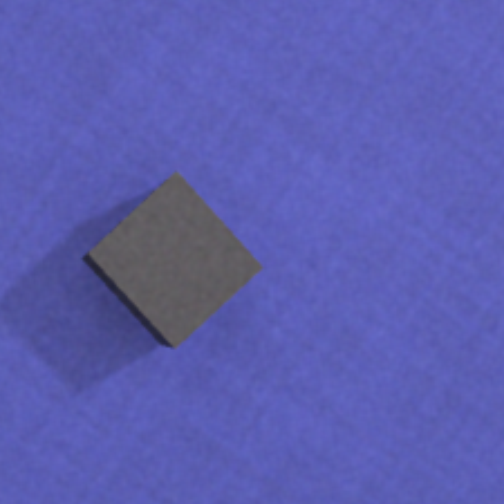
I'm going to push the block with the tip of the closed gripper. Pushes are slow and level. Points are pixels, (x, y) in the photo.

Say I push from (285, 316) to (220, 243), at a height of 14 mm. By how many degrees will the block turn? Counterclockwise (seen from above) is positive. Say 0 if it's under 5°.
39
